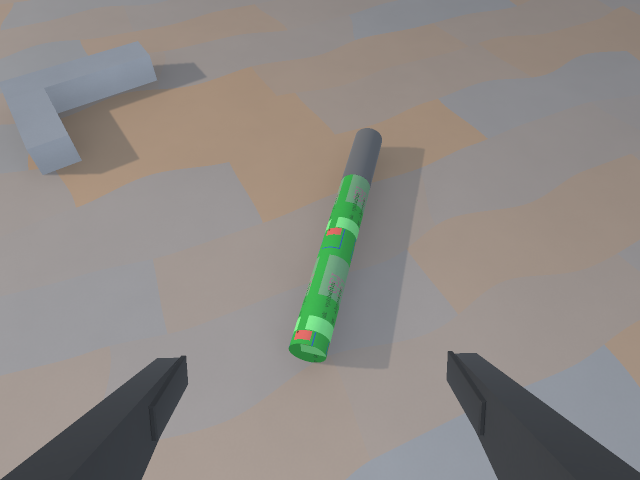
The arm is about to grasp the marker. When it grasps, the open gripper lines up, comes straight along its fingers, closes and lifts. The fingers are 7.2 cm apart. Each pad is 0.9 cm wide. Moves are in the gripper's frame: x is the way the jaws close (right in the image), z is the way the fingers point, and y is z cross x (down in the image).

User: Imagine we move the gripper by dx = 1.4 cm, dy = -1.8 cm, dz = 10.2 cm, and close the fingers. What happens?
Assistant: It's held firmly, and lifts cleanly.

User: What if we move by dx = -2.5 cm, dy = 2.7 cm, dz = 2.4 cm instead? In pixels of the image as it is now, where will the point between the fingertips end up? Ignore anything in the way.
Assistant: (244, 409)

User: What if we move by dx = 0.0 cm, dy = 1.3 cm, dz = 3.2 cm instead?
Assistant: (317, 359)
